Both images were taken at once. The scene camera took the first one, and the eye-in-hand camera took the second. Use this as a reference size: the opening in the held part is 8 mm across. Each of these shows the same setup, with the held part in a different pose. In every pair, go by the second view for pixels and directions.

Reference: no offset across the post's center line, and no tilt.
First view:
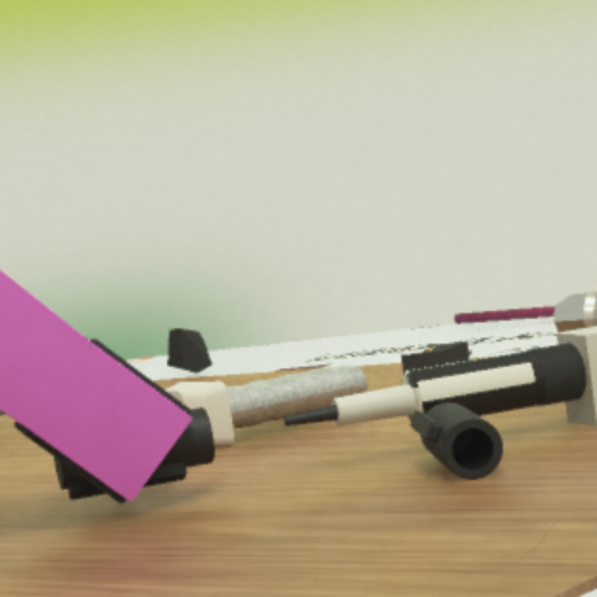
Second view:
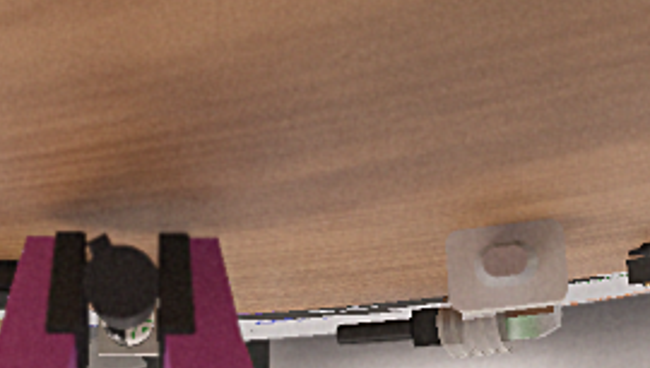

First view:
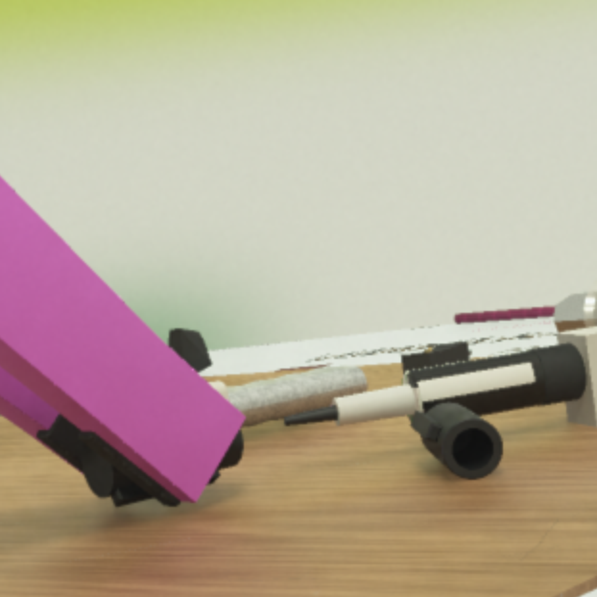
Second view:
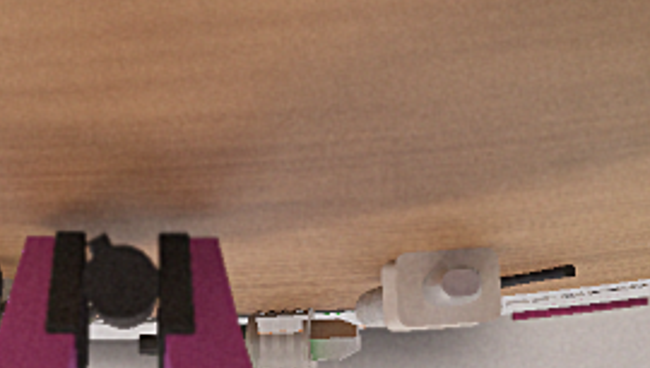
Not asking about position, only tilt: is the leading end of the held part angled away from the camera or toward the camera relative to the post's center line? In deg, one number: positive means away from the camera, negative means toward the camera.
+22
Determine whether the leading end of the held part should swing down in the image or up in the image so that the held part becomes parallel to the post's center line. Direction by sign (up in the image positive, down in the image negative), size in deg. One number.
+5
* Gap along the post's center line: 12.4 mm

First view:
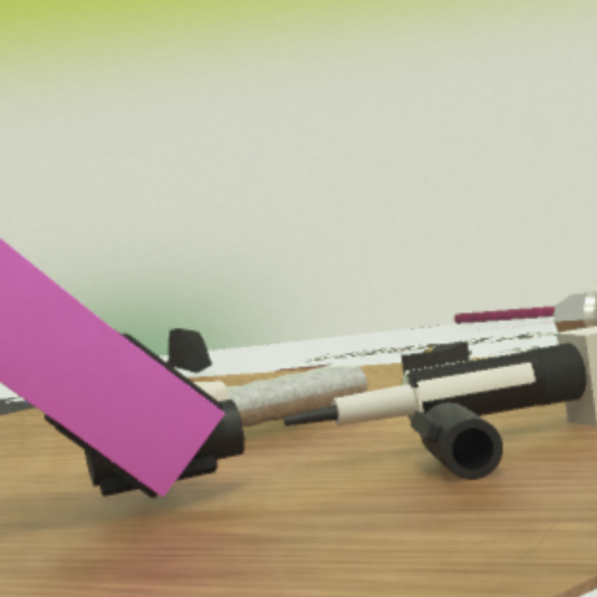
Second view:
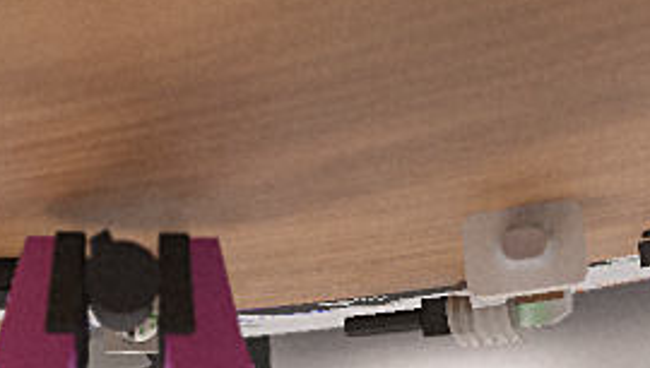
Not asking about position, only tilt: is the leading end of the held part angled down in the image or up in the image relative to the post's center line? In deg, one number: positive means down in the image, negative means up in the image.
+2
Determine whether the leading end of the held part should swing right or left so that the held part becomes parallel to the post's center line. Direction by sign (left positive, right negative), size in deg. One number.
-1
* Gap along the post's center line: 10.5 mm
